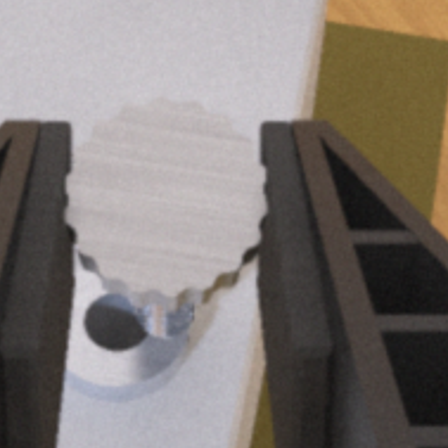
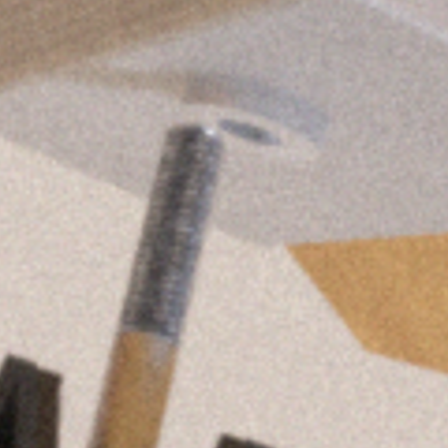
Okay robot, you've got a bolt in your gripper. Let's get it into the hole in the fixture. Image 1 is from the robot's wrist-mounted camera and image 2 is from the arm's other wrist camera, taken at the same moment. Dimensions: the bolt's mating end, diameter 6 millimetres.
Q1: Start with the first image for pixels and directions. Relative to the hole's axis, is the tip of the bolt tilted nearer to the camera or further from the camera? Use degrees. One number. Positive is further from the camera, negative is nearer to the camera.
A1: +19
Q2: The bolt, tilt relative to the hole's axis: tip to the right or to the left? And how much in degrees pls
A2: 1° right
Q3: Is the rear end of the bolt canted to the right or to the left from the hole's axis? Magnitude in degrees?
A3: 1° left
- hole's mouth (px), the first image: [117, 321]
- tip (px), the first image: [166, 308]
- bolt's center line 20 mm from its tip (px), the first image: [166, 262]
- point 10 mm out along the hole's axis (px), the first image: [115, 267]
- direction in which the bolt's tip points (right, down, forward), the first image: [0.00, 0.26, 0.96]
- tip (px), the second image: [195, 139]
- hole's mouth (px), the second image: [249, 133]
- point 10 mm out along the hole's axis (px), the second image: [217, 235]
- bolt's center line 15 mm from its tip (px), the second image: [161, 282]
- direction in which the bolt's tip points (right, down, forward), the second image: [0.23, -0.75, 0.63]
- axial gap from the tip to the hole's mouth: 2.3 mm
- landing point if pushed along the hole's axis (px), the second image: [203, 115]
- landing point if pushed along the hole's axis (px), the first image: [165, 320]
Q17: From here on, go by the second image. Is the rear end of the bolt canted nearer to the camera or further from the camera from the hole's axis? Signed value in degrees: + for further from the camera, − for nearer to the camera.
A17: -18
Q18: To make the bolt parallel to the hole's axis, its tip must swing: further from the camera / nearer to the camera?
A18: nearer
